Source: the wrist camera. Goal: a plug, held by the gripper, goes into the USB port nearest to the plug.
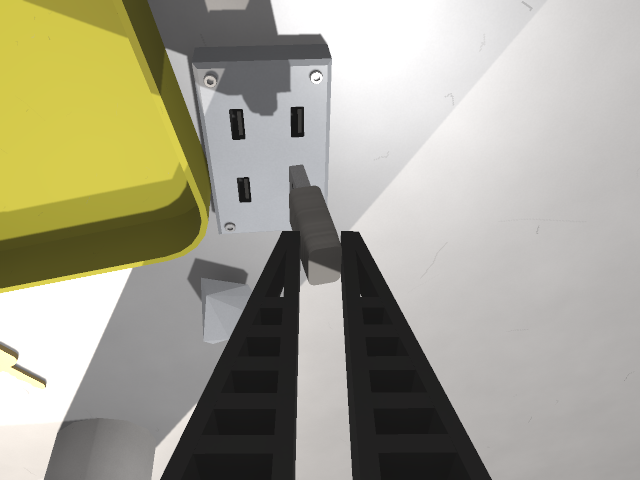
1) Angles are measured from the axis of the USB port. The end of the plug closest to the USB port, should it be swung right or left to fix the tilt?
It should be swung right.
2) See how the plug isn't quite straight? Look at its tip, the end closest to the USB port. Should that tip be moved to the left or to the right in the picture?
Right
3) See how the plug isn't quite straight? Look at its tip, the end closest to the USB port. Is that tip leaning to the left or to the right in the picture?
Left
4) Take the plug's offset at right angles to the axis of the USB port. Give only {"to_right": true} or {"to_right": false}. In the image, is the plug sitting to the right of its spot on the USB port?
{"to_right": false}
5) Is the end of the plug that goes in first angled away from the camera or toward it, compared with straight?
toward
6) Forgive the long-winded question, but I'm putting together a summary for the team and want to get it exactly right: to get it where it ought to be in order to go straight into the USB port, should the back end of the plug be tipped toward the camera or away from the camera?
Toward
